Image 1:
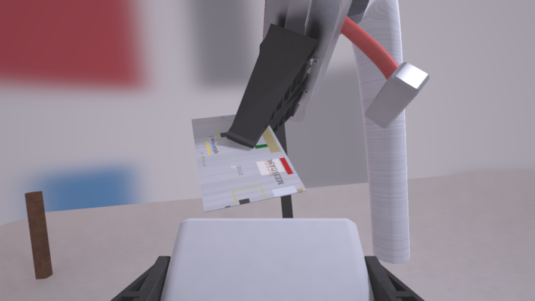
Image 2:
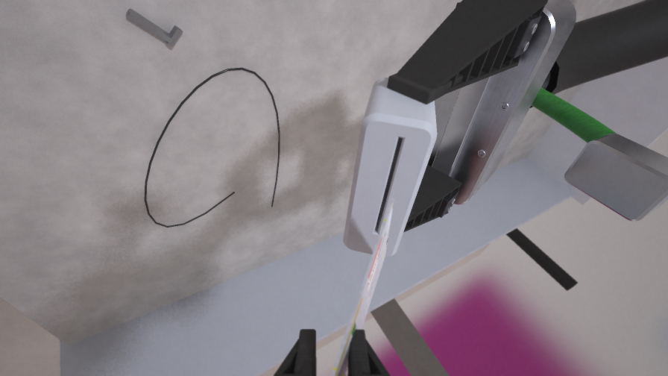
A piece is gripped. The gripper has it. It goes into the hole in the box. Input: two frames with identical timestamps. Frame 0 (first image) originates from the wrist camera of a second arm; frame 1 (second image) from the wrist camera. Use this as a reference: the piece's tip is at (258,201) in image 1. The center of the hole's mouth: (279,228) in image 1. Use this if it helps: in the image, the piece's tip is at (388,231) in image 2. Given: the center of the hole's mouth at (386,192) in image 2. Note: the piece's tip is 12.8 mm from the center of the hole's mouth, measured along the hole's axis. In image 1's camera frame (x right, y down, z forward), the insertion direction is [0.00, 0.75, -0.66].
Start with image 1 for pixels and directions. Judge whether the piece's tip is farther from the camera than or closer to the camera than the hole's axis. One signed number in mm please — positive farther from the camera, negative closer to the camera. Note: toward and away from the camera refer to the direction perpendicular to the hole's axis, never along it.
-3.7
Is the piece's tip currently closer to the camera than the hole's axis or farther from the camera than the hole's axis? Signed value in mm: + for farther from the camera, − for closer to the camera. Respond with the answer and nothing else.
-3.7
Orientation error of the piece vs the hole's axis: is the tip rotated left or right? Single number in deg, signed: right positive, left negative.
+17
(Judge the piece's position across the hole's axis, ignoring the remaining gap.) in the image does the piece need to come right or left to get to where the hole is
right
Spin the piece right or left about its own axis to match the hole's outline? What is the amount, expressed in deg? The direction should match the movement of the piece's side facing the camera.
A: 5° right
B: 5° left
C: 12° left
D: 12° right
B
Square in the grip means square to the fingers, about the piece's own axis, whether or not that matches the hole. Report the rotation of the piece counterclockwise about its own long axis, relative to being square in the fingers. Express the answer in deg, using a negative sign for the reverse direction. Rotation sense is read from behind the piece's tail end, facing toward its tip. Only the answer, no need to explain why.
+5
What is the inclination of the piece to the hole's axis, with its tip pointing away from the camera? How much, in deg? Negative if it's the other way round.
-9
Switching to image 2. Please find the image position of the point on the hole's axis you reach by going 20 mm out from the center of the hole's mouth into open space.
(382,226)
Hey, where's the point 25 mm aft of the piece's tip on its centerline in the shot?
(369,287)
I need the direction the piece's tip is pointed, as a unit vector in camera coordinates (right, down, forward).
[0.37, -0.79, 0.49]
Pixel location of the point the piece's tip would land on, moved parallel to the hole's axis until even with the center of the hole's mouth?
(390,210)
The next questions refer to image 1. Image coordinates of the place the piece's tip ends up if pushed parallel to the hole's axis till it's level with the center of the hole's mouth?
(257,224)
